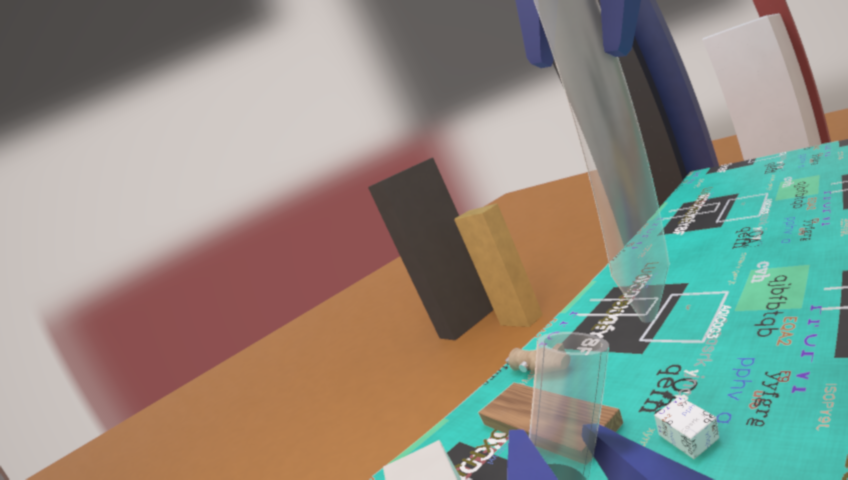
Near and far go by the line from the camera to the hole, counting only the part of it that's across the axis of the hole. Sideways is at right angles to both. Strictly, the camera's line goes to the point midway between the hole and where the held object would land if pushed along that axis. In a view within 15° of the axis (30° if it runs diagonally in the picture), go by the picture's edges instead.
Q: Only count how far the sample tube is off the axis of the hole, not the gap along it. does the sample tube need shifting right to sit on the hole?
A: no
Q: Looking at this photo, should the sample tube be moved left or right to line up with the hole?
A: It should be moved left.
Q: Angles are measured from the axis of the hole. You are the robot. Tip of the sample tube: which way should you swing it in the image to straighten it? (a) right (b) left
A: b
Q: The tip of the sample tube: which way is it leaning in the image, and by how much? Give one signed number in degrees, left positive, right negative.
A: -15°
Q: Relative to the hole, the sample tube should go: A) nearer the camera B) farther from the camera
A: B
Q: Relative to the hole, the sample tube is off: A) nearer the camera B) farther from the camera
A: A
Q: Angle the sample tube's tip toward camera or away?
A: toward
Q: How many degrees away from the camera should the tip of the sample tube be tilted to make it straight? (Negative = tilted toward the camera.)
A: -7°
